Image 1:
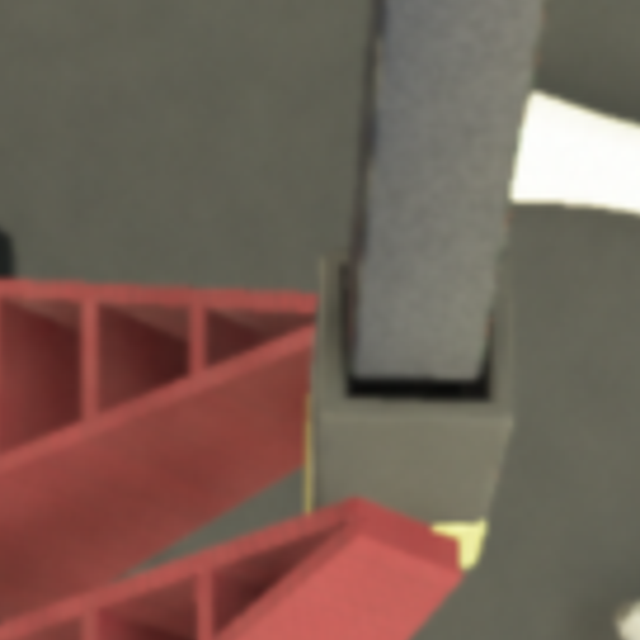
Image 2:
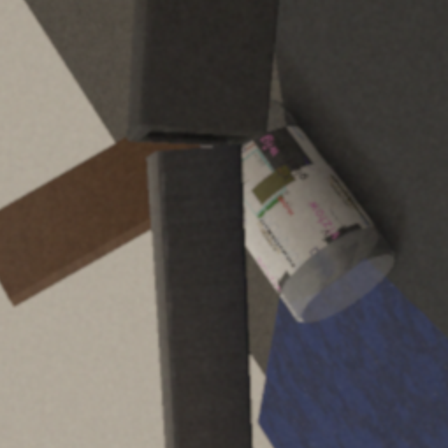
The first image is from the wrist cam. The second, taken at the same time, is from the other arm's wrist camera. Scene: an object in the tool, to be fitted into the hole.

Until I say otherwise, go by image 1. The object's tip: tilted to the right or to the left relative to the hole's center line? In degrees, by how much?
1° right
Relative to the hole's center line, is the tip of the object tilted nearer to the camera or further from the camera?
Nearer
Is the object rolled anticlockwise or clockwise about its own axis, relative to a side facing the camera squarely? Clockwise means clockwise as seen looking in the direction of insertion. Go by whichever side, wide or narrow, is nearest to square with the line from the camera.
Anticlockwise
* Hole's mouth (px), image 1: (416, 331)
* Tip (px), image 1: (413, 322)
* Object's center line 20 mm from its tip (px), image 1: (435, 153)
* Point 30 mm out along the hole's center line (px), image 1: (453, 116)
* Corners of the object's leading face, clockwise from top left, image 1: (346, 267), (477, 268), (482, 378), (348, 376)
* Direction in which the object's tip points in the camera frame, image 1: [0.02, 0.50, 0.87]
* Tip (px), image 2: (192, 151)
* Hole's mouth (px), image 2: (192, 138)
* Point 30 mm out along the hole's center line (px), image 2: (174, 382)
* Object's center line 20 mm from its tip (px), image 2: (200, 316)
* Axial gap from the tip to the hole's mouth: 1.5 mm
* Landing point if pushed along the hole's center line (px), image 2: (193, 138)
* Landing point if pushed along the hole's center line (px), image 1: (412, 330)
